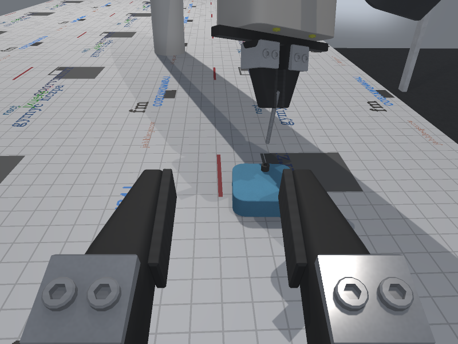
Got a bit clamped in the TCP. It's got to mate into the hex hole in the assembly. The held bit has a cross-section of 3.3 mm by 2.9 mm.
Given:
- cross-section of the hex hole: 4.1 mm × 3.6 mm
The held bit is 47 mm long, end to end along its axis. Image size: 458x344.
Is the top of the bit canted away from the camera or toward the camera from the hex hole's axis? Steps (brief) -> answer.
Tip at (267, 142)
30 mm back along its center line: (273, 111)
If it were straight, that would be at (270, 107)
The difference has a component of 3.0 px toward the camera
At about 0.51 px/mm, that's 3.0 / 0.51 = 5.9 mm
Its top leans asin(5.9 / 30) = 11° that way, so its tip points away from the camera
Answer: Toward

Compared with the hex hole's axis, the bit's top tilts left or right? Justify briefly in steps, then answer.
Tip at (267, 142)
30 mm back along its center line: (273, 111)
If it were straight, that would be at (270, 107)
The difference has a component of 3.5 px right
At about 1.35 px/mm, that's 3.5 / 1.35 = 2.6 mm
Its top leans asin(2.6 / 30) = 5° that way, so its tip points left
Answer: Right

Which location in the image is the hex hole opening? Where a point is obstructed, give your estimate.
(265, 164)

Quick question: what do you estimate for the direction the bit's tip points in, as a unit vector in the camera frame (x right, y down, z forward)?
[-0.07, 0.71, 0.70]

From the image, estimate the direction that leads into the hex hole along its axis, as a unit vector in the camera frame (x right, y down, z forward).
[-0.01, 0.84, 0.54]

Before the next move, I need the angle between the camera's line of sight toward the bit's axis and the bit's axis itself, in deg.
52°

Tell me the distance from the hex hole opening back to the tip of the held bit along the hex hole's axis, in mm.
20.8 mm

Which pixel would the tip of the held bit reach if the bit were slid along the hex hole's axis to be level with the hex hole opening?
(265, 165)

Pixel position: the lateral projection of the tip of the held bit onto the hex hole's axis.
(267, 142)
